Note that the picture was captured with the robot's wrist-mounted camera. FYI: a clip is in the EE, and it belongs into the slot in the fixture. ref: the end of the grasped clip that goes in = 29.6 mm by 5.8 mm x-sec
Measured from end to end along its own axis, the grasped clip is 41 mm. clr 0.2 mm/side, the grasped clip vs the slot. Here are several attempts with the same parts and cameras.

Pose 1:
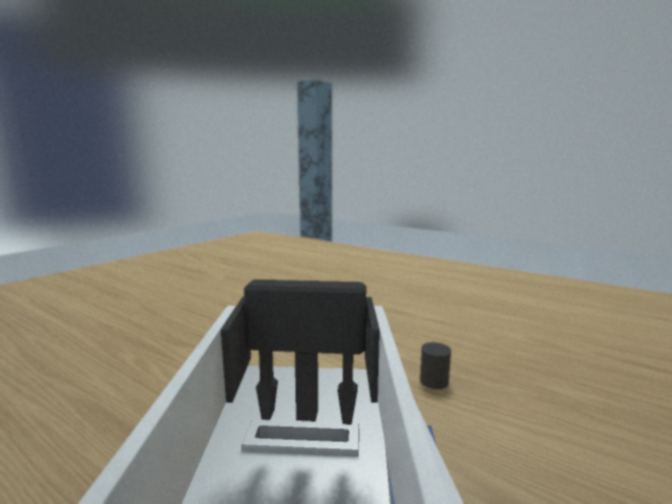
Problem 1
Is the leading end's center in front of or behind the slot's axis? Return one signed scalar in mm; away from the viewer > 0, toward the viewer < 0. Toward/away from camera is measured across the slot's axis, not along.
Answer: -8

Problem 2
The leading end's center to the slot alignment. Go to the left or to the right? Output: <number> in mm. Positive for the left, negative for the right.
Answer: 2
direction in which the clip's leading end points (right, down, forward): [0.00, 0.98, 0.19]
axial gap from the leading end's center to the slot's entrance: 12 mm

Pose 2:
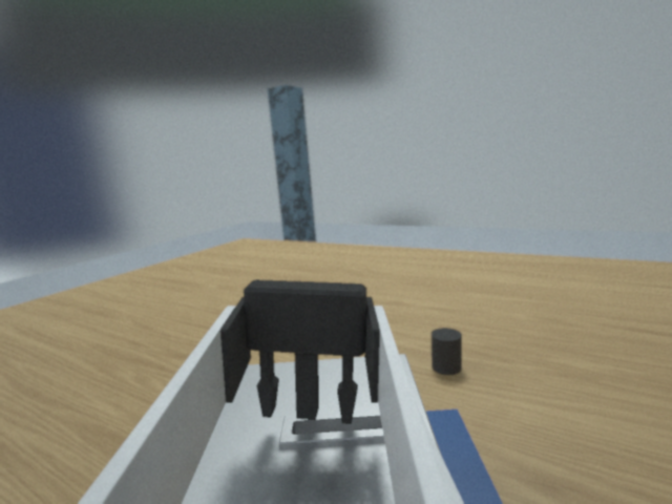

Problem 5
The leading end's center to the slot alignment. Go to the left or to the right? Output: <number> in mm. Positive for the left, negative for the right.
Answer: -10
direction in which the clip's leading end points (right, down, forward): [0.00, 0.97, 0.24]
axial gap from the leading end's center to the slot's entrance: 4 mm

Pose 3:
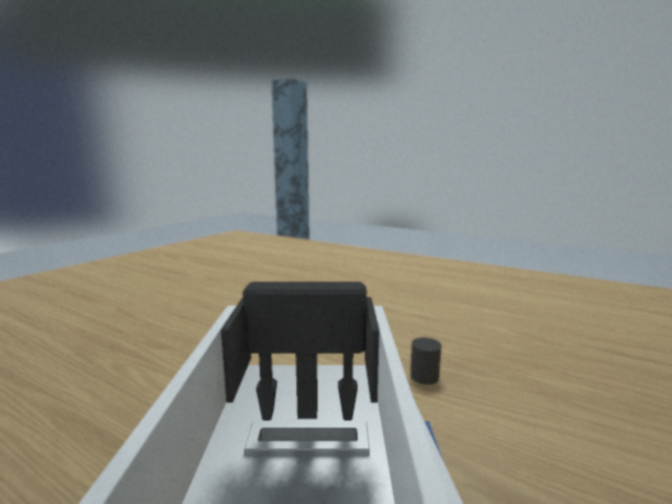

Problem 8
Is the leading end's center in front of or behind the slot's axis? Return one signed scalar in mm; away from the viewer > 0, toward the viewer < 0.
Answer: 0

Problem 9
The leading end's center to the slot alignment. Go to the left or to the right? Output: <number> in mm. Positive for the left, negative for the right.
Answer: 0
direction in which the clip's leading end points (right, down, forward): [0.00, 0.97, 0.24]
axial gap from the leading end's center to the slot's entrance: 7 mm

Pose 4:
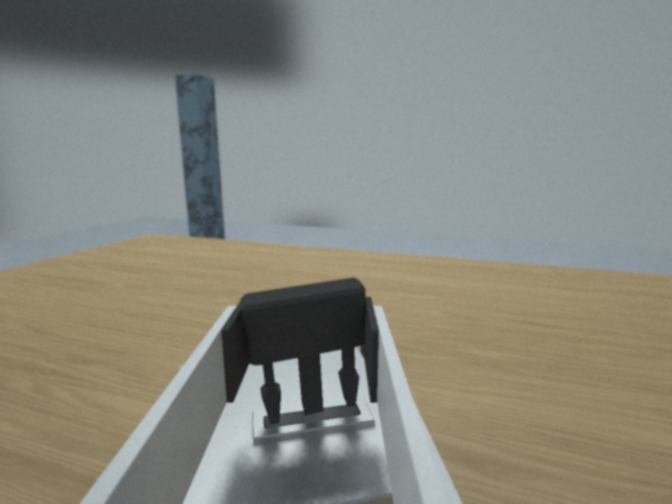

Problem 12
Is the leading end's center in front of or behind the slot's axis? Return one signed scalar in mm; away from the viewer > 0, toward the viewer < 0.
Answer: 0

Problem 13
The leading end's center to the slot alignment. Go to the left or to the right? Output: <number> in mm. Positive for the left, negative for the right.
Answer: 0
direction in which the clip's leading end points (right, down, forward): [0.04, 0.93, 0.37]
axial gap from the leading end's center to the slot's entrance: 3 mm

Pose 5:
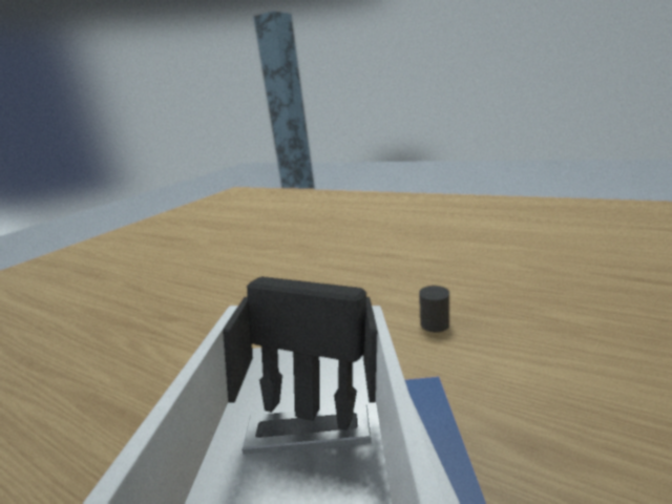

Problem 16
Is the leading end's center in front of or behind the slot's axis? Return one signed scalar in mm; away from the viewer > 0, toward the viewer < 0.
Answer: 3

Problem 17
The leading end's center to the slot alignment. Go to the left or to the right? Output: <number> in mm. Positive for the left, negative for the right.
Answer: 1
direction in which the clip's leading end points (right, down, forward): [0.00, 0.97, 0.24]
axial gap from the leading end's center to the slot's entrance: 1 mm
